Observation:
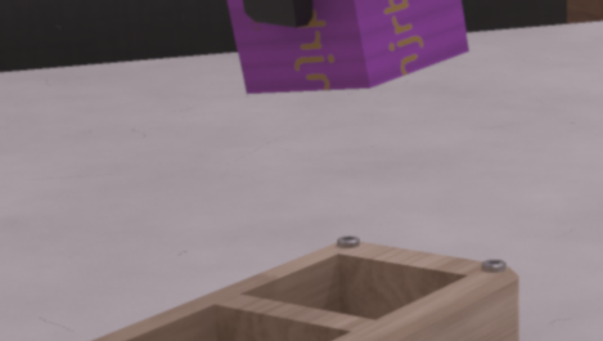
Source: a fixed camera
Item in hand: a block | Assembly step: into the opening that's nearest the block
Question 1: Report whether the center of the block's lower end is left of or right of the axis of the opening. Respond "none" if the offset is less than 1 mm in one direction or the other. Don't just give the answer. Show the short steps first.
Lower end at (358, 72), opening at (355, 284)
Gap along the axis ≈ 43.7 mm
Pushed straight in, it lands at (366, 280)
Its miss has a component of 10.5 px right
Scale that way ≈ 4.79 px/mm
Offset = 10.5 / 4.79 = 2.2 mm
=> right
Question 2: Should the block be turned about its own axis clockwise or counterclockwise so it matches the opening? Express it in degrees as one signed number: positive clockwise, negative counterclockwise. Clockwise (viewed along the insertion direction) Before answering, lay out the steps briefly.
Across its lower end, its midline runs from (299, 76) to (421, 69)
Matched to the opening, that would run from (296, 77) to (424, 68)
So it's rolled about 4° clockwise
=> -4
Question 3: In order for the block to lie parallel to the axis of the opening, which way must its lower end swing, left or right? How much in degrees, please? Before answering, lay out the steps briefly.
Lower end at (358, 72)
10 mm back along its center line: (349, 23)
If it were straight, that would be at (356, 22)
The difference has a component of 7.4 px left
At about 5.02 px/mm, that's 7.4 / 5.02 = 1.5 mm
Its top leans asin(1.5 / 10) = 9° that way, so its lower end points right
=> 9° left
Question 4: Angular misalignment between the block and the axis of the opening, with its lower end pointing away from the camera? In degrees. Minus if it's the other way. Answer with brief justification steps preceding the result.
If it were straight, the block would be seen about 80° from end-on
It's seen about 82° from end-on
Its top leans 82 - 80 = 2° away from the camera, so its lower end points toward the camera
=> -2
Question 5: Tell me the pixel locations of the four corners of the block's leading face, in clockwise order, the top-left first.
(246, 94), (348, 59), (469, 51), (370, 88)
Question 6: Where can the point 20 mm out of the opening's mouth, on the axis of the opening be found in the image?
(352, 191)
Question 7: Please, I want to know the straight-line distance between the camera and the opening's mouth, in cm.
33.9 cm
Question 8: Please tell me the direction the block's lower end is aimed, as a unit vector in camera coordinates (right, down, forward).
[0.17, 0.94, 0.29]
